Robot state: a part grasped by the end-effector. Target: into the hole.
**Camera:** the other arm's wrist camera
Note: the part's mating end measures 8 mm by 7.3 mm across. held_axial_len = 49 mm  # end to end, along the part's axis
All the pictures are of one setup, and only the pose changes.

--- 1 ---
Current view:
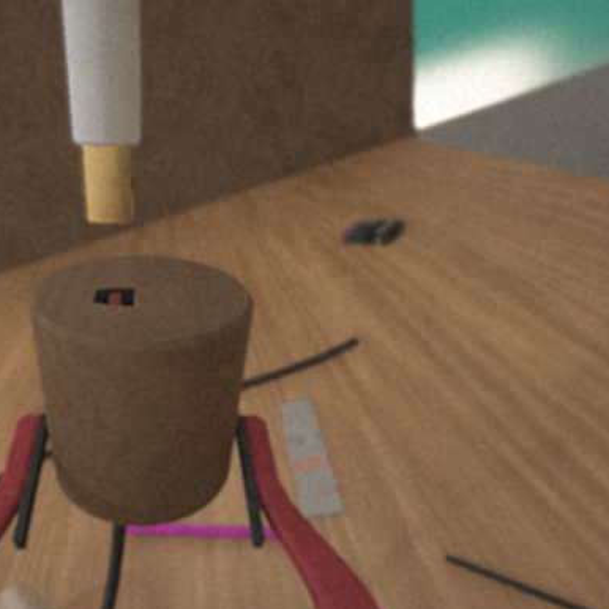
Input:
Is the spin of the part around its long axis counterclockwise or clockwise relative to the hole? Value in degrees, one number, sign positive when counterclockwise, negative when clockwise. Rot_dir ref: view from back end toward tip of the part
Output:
0

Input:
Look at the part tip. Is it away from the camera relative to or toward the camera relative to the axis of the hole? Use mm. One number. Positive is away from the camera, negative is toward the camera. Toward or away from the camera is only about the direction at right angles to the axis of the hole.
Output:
0.0

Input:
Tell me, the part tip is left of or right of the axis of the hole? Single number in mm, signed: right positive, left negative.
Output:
0.0

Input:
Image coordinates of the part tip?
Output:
[111, 218]

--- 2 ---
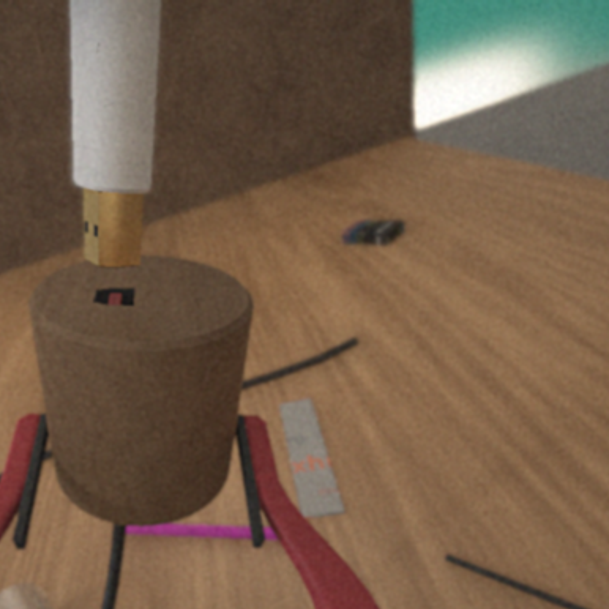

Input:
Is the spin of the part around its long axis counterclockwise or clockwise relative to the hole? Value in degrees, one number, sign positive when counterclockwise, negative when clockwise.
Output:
32

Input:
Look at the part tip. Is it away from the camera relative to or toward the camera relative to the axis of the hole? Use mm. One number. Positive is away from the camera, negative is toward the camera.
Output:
-3.8

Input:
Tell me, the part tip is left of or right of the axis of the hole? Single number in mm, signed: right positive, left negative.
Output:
-0.5

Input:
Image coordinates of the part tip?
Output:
[110, 262]
